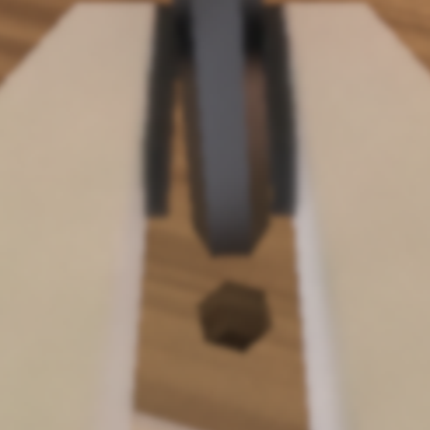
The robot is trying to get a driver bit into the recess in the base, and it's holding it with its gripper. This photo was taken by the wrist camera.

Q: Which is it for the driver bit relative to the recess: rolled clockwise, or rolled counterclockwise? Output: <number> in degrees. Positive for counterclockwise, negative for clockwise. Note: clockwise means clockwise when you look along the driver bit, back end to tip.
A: 18
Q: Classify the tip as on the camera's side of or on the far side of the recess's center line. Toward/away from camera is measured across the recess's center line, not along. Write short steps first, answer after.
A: Tip at [231, 229], recess at [234, 316]
Gap along the axis ≈ 9.6 mm
Pushed straight in, it lands at [232, 290]
Its miss has a component of 25.7 px away from the camera
Scale that way ≈ 9.8 px/mm
Offset = 25.7 / 9.8 = 2.6 mm
=> far side
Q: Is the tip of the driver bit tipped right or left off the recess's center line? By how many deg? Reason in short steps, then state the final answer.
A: Tip at [231, 229]
20 mm back along its center line: [222, 84]
If it were straight, that would be at [228, 84]
The difference has a component of 5.6 px left
At about 12.08 px/mm, that's 5.6 / 12.08 = 0.5 mm
Its back end leans asin(0.5 / 20) = 1° that way, so its tip points right
=> 1° right
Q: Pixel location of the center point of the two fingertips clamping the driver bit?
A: [220, 34]
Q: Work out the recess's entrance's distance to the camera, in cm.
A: 14.4 cm
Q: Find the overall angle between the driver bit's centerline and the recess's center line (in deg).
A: 1
